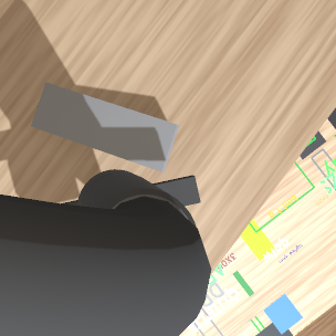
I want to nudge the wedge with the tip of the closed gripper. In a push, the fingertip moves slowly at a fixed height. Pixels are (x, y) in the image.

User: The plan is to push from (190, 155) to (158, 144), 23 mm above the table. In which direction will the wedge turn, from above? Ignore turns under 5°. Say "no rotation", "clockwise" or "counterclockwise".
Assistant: no rotation
